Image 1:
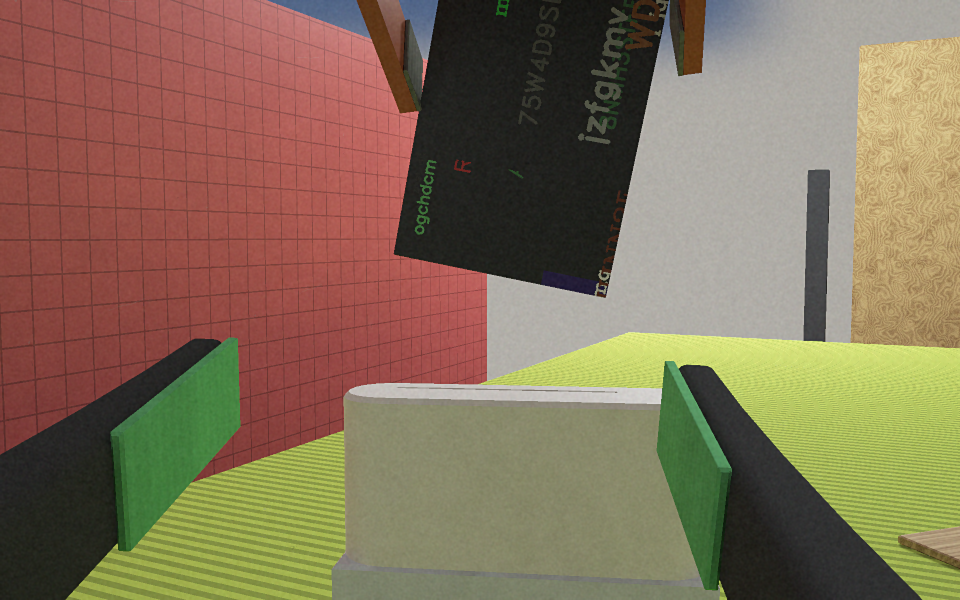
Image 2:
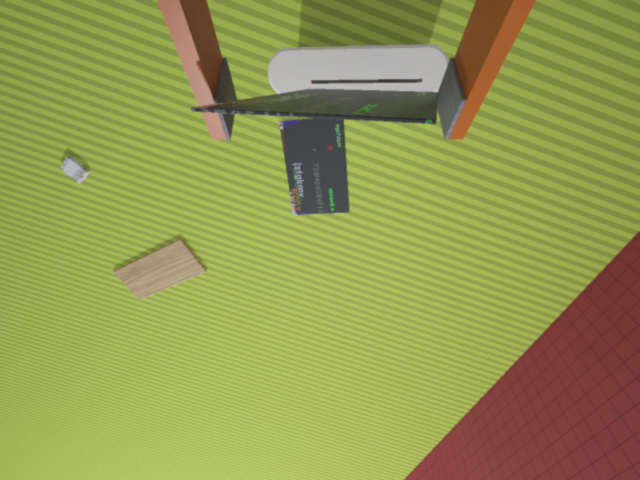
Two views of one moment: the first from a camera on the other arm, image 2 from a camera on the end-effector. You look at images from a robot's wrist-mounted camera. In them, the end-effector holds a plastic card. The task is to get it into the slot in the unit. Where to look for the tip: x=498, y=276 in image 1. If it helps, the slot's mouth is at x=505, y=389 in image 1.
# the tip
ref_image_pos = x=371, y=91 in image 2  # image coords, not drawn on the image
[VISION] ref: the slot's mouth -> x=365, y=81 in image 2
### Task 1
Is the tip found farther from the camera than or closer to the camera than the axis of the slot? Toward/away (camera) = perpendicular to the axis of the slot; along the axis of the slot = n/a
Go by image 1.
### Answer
Farther

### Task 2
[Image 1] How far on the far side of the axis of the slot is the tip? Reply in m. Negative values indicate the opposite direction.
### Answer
0.0020

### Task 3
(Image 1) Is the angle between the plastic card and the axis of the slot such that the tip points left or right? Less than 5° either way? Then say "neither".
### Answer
Left

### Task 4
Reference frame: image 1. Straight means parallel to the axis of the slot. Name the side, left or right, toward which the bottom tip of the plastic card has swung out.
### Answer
left

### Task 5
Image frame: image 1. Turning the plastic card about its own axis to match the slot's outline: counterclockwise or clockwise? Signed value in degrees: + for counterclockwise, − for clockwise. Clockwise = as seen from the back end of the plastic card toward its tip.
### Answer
1

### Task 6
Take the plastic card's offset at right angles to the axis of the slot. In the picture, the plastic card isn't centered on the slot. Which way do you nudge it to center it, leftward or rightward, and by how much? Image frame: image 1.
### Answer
Rightward, 1.8 mm

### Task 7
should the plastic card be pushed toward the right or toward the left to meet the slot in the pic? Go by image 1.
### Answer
toward the right

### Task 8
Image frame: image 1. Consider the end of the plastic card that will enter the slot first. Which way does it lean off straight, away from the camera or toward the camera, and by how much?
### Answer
Away from the camera, 4°

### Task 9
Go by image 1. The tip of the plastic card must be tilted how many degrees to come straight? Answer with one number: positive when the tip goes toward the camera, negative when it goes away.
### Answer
+4°
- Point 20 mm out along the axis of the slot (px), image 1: x=505, y=309
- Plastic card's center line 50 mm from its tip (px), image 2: x=342, y=100
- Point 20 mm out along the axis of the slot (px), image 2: x=366, y=84
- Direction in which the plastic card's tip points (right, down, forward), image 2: [0.30, -0.44, 0.85]
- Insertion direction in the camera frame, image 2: [0.11, -0.49, 0.87]
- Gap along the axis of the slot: 0.0282 m
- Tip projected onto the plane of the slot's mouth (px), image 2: x=369, y=85
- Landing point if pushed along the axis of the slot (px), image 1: x=498, y=388
